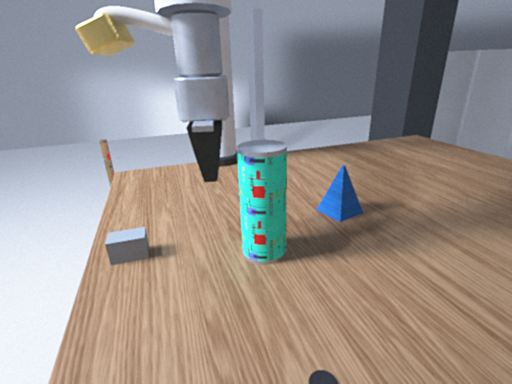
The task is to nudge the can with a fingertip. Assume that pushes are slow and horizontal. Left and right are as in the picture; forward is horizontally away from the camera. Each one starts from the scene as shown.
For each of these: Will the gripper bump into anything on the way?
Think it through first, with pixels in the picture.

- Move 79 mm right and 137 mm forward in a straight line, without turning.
Path of the gripper's tip: (211, 180) to (273, 147)
Height above the table: 91 mm to 91 mm
Nothing is in the way.
Answer: No

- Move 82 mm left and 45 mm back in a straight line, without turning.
Path of the gripper's tip: (211, 180) to (124, 199)
Height above the table: 91 mm to 91 mm
Nothing is in the way.
Answer: No

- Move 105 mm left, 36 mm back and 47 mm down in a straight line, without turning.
Path of the gripper's tip: (211, 180) to (115, 235)
Height above the table: 91 mm to 44 mm
Nothing is in the way.
Answer: No
